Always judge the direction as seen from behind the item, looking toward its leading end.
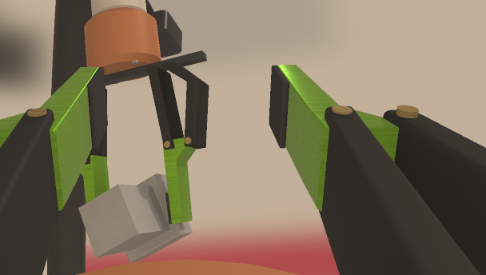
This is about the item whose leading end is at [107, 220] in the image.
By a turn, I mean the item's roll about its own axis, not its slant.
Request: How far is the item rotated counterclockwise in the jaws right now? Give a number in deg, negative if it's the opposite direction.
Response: -19.6

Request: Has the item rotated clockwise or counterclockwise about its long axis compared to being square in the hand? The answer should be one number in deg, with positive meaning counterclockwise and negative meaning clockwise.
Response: -19.6
